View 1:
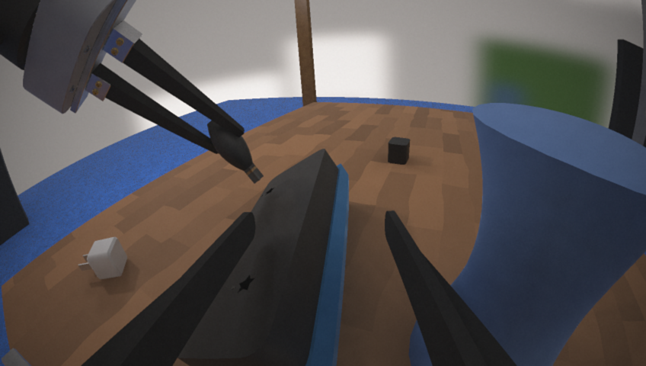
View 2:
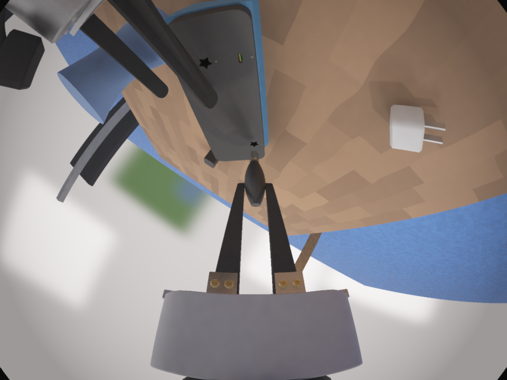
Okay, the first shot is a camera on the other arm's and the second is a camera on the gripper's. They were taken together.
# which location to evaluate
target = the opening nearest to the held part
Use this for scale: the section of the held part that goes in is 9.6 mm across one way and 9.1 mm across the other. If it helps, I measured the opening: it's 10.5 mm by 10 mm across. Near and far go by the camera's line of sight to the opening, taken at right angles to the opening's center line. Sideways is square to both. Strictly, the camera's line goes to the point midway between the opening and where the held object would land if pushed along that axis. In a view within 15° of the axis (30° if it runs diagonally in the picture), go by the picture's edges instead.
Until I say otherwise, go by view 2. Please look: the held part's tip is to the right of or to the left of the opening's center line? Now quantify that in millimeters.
0 mm
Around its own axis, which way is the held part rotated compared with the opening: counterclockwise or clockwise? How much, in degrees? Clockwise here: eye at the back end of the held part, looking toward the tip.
Unclear from this view: somewhere between 11.0° clockwise and 20.0° counterclockwise. A closer look or another angle would help.
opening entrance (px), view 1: (269, 191)
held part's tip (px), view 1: (258, 179)
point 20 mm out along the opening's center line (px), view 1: (254, 171)
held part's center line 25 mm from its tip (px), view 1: (238, 154)
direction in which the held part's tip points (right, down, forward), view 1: [0.58, 0.76, 0.29]
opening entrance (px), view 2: (254, 144)
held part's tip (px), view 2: (253, 152)
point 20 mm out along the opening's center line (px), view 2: (254, 159)
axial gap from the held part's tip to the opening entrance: 13 mm
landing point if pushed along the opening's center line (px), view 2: (253, 143)
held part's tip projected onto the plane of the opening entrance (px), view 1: (268, 192)
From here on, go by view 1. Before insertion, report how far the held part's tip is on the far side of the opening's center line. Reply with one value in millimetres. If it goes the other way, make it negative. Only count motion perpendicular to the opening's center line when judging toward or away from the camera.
-2
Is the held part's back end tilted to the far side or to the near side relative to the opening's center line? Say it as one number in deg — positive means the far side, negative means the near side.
+1.5
